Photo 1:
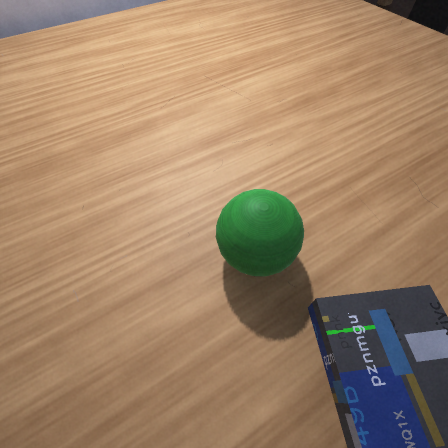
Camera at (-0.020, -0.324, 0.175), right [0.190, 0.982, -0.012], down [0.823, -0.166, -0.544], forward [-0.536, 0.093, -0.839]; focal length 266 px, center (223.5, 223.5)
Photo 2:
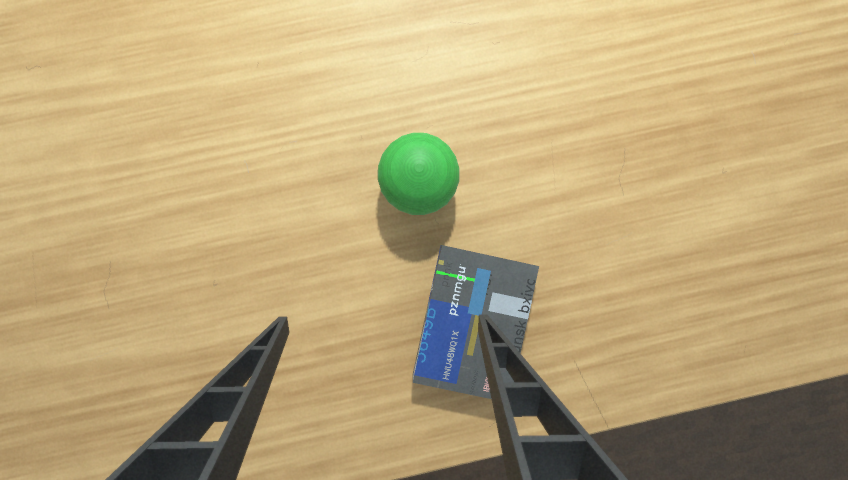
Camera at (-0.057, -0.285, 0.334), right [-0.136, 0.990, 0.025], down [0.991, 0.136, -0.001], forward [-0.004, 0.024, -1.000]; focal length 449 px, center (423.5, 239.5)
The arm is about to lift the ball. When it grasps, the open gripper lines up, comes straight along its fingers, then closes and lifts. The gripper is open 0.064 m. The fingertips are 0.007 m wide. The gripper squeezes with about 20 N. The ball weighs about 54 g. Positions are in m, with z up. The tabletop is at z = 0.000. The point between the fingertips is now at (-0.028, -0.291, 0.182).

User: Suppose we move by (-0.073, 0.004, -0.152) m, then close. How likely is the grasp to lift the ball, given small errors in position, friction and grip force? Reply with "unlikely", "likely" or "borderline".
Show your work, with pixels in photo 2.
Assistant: Open fingertips: (371, 176) and (466, 175)
Their height above the table: 0.031 m
Way in: clear.
The fingers overlap it by 0.025 m from their tips.
Width at the pads: 0.054 m
Once gripped, the pads press on it about 10° from head-on.
Weight: about 54 g
Center of mass: (418, 174)
The pads can hold that.
Answer: likely

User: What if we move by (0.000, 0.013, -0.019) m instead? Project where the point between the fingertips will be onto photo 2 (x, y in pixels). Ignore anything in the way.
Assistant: (421, 318)

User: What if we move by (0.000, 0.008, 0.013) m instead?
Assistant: (405, 334)
